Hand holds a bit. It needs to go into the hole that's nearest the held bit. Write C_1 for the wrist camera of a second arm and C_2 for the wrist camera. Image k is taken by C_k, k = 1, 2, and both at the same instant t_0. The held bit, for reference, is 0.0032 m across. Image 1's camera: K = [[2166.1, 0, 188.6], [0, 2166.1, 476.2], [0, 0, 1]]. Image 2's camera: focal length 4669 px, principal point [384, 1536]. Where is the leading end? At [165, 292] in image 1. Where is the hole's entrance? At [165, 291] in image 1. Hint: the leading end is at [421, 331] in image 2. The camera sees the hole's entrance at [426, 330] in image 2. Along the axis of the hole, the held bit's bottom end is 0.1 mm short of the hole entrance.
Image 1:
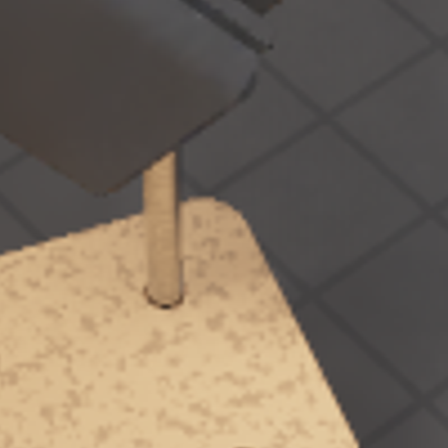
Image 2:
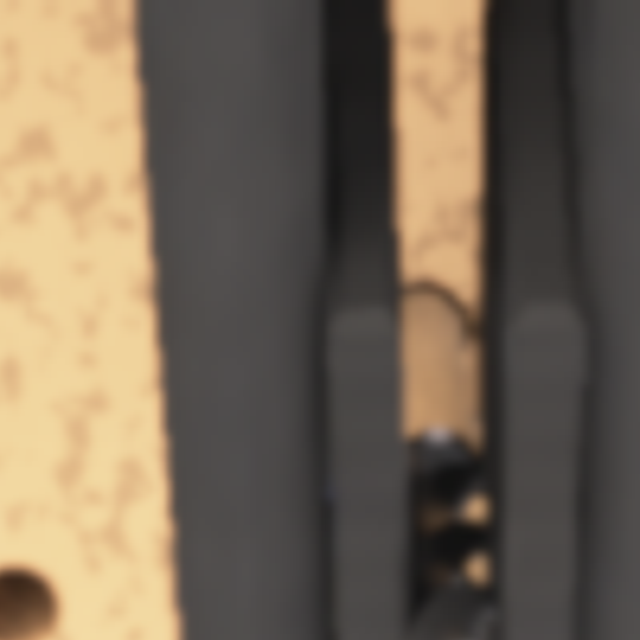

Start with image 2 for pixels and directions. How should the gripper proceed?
It's lined up and straight, so slide it straight in.
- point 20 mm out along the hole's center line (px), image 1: [162, 148]
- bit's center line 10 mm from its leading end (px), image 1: [163, 224]
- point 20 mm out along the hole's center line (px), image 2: [439, 441]
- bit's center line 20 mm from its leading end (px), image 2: [433, 442]
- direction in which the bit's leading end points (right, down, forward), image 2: [-0.01, -0.43, 0.90]
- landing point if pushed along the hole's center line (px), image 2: [421, 330]
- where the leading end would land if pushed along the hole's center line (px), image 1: [165, 293]
